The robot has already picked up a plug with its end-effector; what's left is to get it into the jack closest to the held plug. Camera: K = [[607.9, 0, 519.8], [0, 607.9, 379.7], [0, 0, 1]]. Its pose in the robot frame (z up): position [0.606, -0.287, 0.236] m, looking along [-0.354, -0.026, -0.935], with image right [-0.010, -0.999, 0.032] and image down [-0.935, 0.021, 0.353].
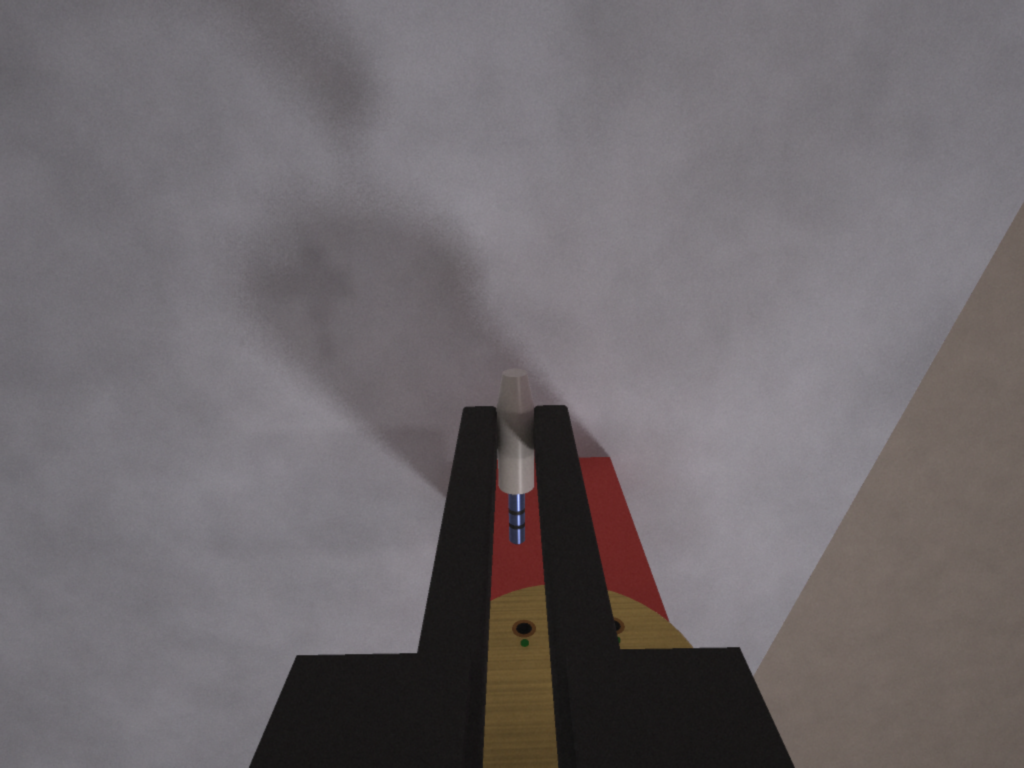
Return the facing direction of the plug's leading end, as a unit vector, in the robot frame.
[-1.00, 0.00, 0.00]
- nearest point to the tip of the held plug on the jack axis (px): [523, 534]
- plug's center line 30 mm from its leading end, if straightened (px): [515, 415]
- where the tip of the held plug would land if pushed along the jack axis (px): [518, 635]
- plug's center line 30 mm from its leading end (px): [515, 415]
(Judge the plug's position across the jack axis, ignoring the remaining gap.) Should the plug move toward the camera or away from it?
away
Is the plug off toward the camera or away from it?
toward
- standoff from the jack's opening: 26.3 mm
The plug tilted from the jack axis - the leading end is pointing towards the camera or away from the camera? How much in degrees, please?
0°
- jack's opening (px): [524, 628]
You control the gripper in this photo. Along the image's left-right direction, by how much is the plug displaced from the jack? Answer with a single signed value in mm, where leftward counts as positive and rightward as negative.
+1.3 mm
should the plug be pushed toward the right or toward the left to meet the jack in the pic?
toward the right
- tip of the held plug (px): [517, 541]
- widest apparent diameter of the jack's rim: 16 px
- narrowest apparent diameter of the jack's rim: 12 px
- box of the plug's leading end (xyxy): [511, 537, 522, 544]
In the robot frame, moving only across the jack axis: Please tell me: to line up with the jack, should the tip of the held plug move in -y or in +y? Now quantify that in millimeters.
-y, 1.4 mm
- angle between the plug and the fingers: 90°
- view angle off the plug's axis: 55°
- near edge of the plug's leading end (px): [517, 544]
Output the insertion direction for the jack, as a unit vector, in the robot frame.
[-1.00, 0.00, 0.00]
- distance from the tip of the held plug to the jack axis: 2.6 mm
